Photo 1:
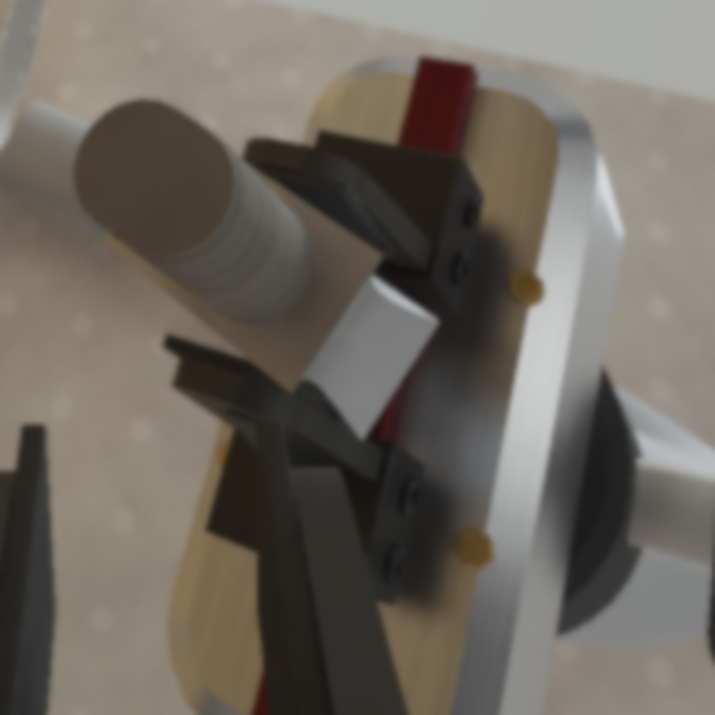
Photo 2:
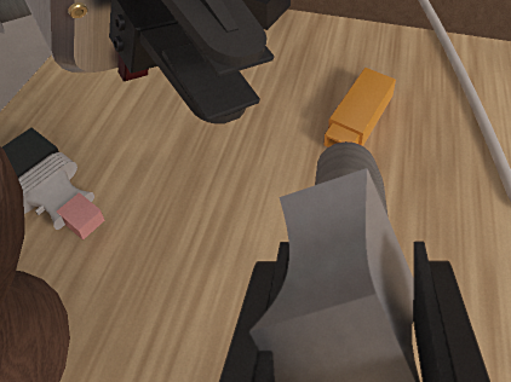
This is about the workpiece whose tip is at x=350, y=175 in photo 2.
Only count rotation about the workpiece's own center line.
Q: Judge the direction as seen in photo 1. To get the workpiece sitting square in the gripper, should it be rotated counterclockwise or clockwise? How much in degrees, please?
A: counterclockwise, 19.6°
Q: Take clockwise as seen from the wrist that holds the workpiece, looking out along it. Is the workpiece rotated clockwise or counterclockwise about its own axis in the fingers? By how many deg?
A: counterclockwise, 19.6°
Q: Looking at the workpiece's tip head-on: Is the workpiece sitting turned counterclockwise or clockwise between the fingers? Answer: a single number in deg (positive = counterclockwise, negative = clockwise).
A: -19.6
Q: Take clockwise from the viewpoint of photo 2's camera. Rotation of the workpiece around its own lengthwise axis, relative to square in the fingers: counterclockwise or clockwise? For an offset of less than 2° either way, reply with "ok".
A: counterclockwise
